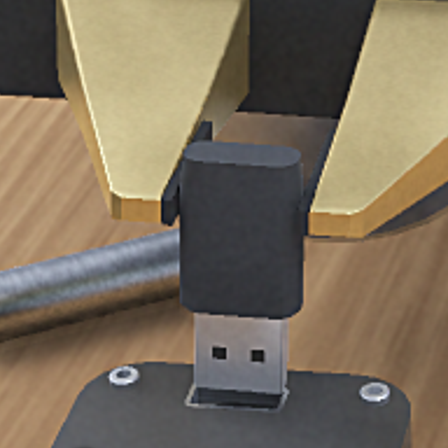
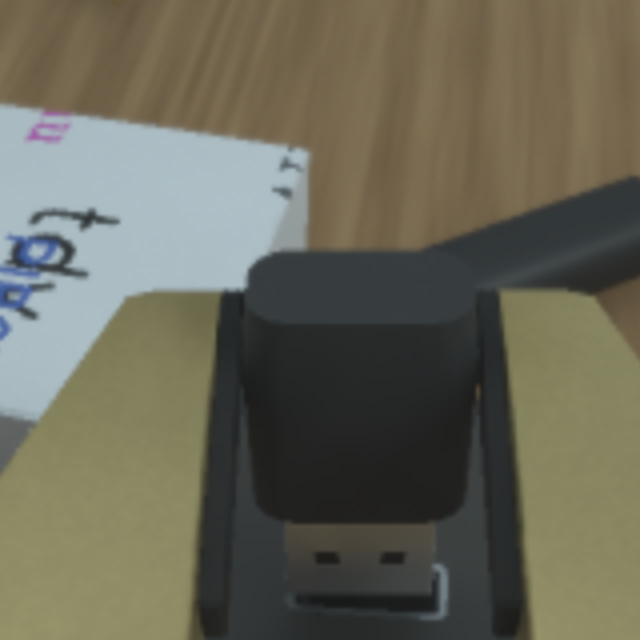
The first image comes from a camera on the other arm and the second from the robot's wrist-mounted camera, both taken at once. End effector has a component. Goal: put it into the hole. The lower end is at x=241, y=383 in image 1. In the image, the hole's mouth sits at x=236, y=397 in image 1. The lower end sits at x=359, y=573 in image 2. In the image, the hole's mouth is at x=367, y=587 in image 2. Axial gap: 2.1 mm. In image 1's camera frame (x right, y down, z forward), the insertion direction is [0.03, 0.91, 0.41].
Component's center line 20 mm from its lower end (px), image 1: x=241, y=251
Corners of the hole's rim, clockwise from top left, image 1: x=197, y=384, x=284, y=390, x=277, y=409, x=188, y=403
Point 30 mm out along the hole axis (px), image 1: x=223, y=204
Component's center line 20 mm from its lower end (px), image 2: x=359, y=421
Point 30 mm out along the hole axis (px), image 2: x=389, y=325
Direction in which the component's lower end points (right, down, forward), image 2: [0.00, 0.65, 0.76]
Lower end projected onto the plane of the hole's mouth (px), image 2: x=358, y=588
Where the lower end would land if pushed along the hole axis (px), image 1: x=242, y=396
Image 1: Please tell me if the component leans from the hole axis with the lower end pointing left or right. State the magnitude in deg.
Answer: 4° left
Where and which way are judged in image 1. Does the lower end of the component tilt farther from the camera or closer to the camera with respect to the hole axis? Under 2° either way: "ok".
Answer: Closer
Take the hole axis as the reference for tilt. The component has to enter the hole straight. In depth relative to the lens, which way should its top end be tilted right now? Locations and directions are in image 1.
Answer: Toward the lens
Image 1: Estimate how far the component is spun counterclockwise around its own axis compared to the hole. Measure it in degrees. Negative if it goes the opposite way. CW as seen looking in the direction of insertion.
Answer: 3
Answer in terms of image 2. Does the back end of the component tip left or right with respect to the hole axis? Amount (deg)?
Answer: 2° left
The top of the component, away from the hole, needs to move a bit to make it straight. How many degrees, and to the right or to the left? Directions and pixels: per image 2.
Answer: 2° to the right
